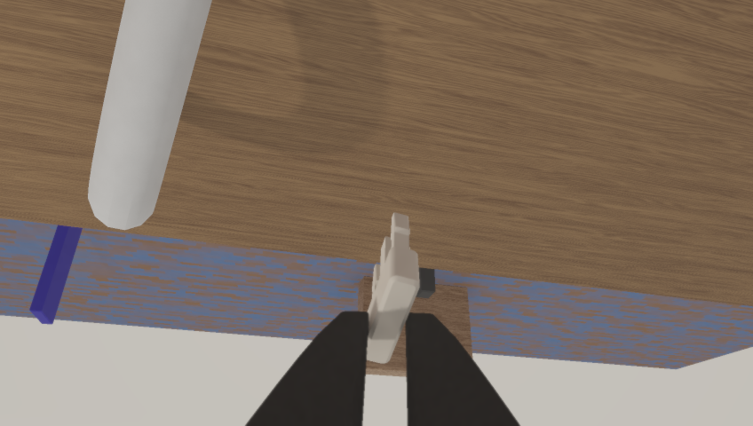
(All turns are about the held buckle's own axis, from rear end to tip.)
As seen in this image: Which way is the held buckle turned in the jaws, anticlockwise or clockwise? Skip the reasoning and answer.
clockwise

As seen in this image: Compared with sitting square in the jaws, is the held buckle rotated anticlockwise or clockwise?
clockwise

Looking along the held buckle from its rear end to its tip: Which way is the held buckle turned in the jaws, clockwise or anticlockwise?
clockwise

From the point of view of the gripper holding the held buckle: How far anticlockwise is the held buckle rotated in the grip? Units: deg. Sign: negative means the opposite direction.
-16
